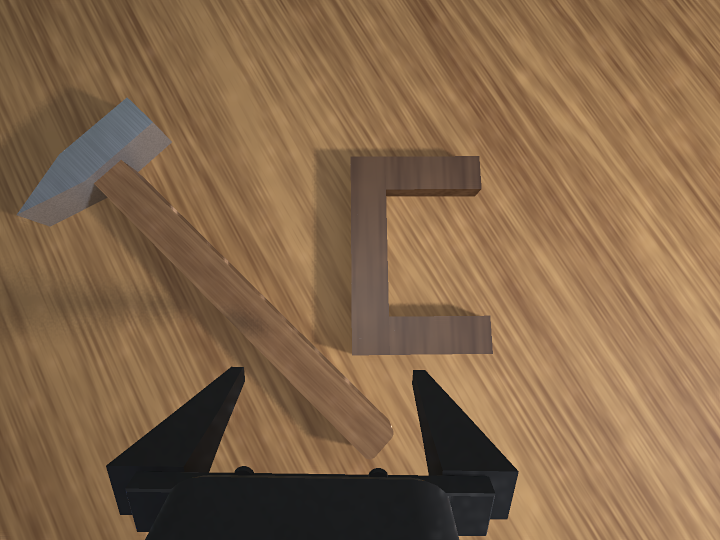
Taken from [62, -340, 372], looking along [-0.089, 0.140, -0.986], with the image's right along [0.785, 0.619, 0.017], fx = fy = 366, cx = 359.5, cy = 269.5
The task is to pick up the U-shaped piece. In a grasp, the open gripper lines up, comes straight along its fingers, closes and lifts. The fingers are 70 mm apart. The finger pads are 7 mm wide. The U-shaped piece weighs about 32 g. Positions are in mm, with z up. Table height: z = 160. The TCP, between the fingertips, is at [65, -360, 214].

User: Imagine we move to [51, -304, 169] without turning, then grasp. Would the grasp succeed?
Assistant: Yes

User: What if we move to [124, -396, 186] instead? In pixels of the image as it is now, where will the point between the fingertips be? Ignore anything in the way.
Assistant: [383, 511]

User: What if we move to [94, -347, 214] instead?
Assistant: [403, 394]
